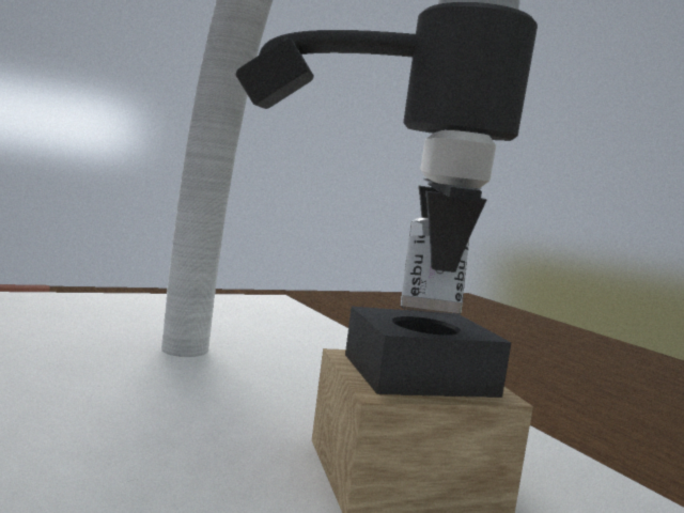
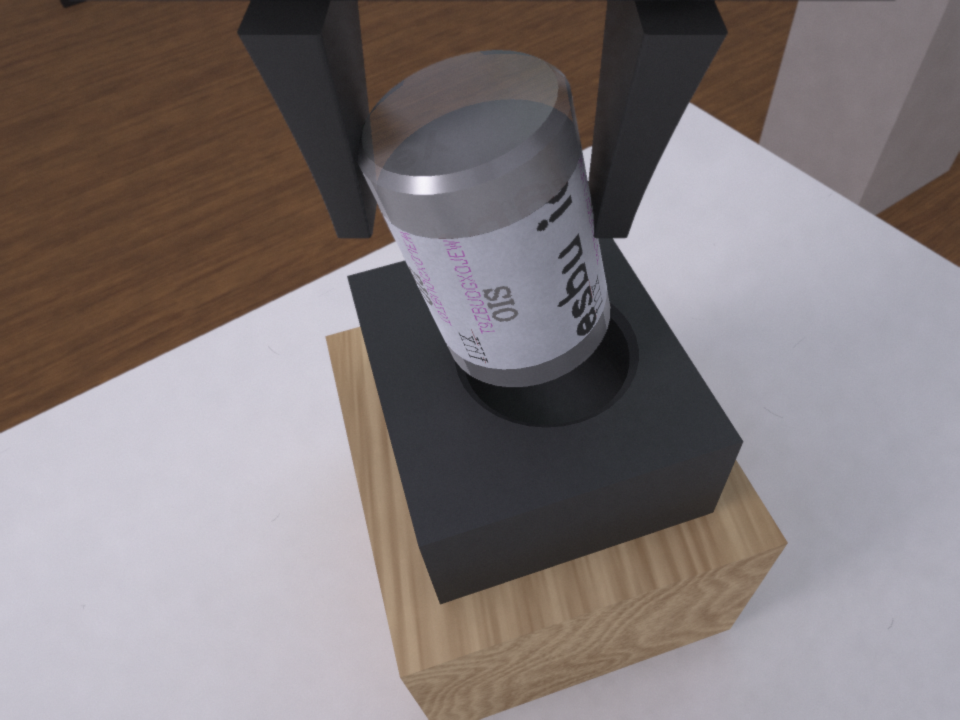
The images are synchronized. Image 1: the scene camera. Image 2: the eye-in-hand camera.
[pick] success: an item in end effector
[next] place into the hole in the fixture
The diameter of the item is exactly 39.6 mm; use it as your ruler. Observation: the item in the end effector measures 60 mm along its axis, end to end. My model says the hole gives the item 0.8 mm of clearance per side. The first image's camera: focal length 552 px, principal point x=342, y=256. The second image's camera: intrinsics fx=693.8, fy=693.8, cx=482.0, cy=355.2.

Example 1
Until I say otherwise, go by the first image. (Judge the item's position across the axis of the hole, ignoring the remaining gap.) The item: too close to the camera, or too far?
Too far
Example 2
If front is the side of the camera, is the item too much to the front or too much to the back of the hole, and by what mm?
Too much to the back, 4.3 mm.
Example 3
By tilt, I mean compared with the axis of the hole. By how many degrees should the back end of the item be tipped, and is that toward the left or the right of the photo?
2°, toward the right.
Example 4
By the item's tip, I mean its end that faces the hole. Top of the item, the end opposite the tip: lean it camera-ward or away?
Camera-ward
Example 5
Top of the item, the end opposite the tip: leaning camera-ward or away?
Away
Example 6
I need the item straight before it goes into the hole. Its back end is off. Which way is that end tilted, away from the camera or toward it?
Away from the camera.
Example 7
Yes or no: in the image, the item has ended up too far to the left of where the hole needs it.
No
